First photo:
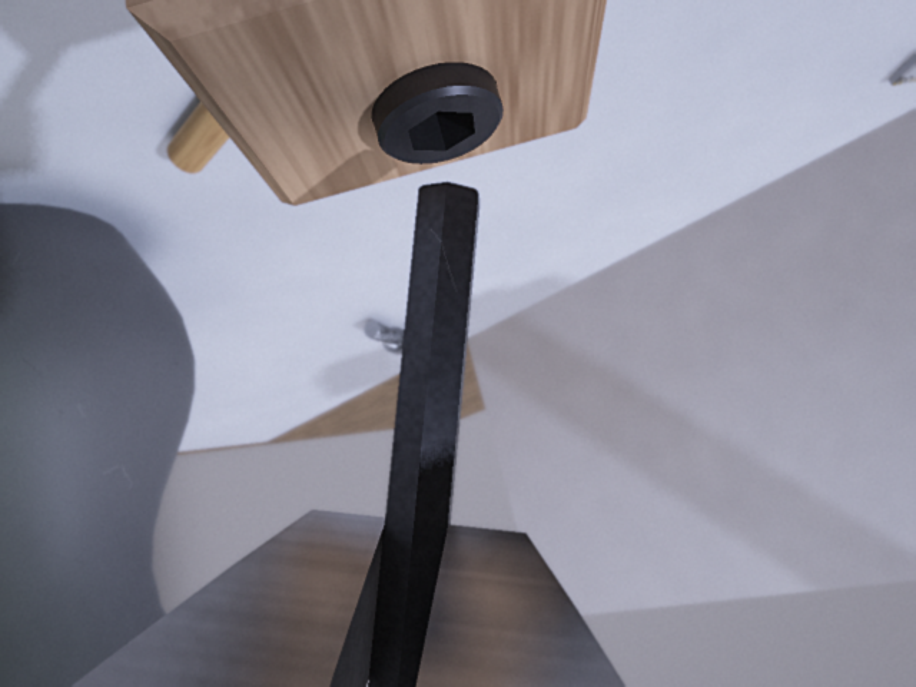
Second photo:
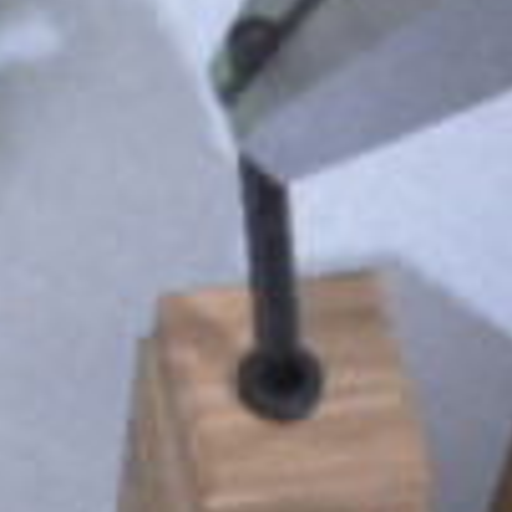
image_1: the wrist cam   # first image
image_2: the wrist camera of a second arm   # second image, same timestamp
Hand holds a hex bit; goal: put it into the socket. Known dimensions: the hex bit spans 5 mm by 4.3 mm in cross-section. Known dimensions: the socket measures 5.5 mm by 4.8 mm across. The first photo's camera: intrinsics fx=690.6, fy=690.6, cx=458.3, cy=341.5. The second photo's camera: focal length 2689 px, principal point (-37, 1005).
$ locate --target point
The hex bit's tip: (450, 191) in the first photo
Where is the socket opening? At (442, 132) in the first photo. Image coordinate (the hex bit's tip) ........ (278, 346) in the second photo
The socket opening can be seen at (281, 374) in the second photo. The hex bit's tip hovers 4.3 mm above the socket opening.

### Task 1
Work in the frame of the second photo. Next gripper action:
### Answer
Swing the hex bit's tail end 14 degrees to the right and 17 degrees toward the viewer, pivoting on its tip. Shift the hex bit 0.9 mm to the right. Then guide it straight in.
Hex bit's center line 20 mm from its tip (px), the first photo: (423, 470)
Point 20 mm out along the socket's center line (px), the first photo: (515, 396)
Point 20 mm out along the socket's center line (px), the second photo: (306, 253)
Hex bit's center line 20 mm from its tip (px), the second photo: (264, 179)
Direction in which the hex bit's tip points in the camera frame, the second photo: [0.16, 0.67, 0.73]
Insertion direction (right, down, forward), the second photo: [-0.02, 0.40, 0.92]
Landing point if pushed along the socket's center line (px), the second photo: (273, 371)
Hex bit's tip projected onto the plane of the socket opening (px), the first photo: (436, 139)
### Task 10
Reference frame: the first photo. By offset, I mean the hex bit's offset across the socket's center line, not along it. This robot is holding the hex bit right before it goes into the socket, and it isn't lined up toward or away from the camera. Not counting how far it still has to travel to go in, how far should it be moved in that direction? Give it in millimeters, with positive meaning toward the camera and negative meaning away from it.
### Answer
+0.8 mm
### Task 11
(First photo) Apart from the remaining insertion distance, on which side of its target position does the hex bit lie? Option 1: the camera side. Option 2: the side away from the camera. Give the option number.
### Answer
2
